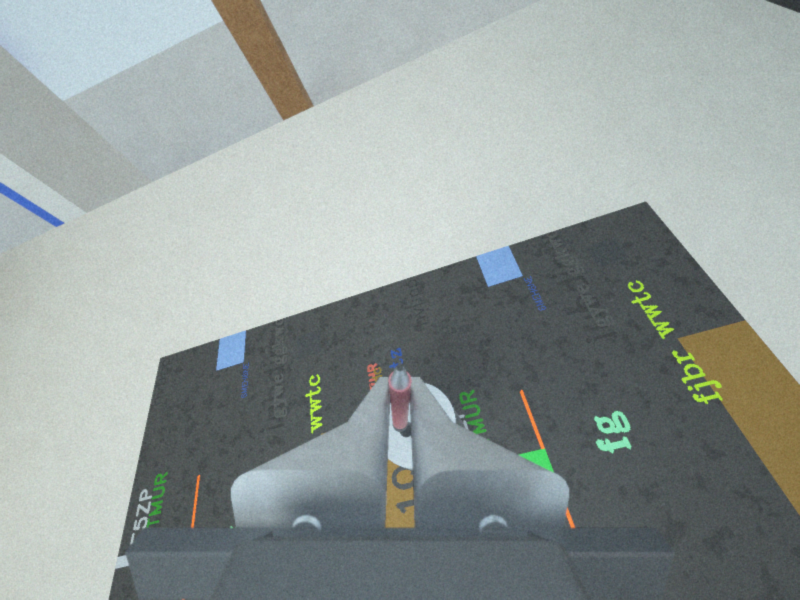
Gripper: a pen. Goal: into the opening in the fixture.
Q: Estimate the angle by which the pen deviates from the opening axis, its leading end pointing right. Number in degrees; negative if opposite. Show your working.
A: Leading end at (399, 424)
50 mm back along its center line: (399, 398)
If it were straight, that would be at (363, 398)
The difference has a component of 35.1 px right
At about 2.54 px/mm, that's 35.1 / 2.54 = 13.8 mm
Its rear end leans asin(13.8 / 50) = 16° that way, so its leading end points left
Answer: -16
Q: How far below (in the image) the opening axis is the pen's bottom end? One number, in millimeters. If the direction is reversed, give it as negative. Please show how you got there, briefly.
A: Leading end at (399, 424), opening at (406, 429)
Gap along the axis ≈ 11.7 mm
Pushed straight in, it lands at (406, 429)
Its miss has a component of 0.1 px up in the image
Scale that way ≈ 2.01 px/mm
Offset = 0.1 / 2.01 = 0.0 mm
Answer: 0.0
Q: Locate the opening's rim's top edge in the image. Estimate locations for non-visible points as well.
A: (406, 421)
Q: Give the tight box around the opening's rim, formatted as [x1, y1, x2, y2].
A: [399, 421, 413, 437]
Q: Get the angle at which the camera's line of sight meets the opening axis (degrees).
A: 18
